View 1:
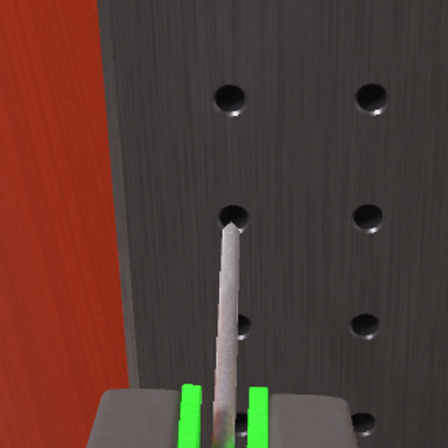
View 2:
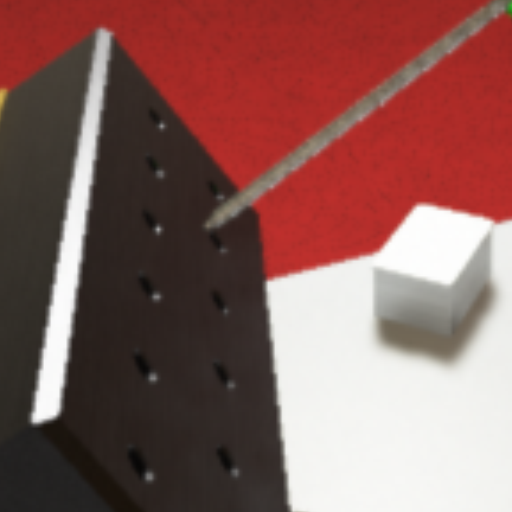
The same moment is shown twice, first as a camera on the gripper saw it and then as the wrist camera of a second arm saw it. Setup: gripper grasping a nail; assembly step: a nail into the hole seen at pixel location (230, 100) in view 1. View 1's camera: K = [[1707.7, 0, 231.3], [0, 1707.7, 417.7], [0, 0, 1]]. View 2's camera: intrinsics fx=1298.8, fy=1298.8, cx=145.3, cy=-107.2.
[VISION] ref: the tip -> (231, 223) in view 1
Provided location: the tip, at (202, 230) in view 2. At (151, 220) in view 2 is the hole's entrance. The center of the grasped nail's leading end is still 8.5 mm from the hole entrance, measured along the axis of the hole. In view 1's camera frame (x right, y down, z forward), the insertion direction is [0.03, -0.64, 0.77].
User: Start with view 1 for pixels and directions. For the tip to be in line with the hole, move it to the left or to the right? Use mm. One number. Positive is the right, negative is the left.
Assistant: -1.0
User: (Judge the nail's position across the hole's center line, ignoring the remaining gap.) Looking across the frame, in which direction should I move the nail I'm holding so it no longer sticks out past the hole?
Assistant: To the left.
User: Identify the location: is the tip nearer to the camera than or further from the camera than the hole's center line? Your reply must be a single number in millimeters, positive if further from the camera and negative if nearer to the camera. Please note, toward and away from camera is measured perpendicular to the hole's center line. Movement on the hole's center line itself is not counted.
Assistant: +10.8
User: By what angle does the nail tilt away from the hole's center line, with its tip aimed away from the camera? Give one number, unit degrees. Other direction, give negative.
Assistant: +12
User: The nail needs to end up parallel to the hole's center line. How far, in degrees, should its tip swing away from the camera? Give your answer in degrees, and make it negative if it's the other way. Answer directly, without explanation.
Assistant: -12
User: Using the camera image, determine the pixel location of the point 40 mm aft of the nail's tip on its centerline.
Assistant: (225, 384)
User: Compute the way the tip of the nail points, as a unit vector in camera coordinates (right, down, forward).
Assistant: [0.01, -0.47, 0.88]
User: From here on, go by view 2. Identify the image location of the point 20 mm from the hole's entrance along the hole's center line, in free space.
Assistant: (269, 142)
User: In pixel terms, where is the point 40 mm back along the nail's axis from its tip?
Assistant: (449, 42)
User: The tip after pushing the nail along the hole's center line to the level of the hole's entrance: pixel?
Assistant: (149, 264)
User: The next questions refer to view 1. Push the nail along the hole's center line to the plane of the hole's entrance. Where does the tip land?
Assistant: (233, 182)
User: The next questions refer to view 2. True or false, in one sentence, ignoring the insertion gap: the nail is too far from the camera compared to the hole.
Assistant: False, it is not too far from the camera.
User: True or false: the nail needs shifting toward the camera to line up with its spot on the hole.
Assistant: False
